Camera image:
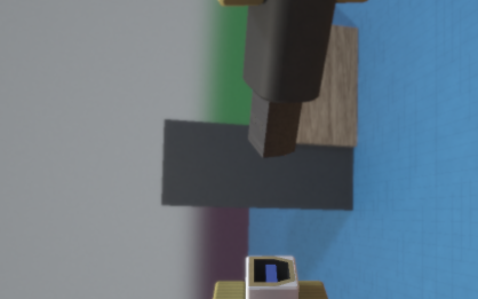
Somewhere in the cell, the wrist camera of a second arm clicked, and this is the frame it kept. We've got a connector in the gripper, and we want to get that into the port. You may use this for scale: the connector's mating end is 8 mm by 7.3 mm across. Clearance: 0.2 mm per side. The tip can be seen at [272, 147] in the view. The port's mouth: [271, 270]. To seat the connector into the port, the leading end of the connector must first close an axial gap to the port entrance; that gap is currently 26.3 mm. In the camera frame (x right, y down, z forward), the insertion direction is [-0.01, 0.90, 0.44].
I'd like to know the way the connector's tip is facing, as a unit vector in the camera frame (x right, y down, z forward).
[-0.10, 0.84, 0.54]

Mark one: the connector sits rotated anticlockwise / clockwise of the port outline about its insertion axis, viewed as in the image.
anticlockwise

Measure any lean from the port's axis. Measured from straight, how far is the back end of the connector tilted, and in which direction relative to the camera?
6°, toward the camera

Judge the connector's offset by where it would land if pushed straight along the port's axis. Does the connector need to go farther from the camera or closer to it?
Closer to the camera, by 4.7 mm.

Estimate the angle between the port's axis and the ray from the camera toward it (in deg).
53°

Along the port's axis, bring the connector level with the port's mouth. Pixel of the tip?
[269, 257]

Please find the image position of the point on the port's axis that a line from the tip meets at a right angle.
[274, 156]
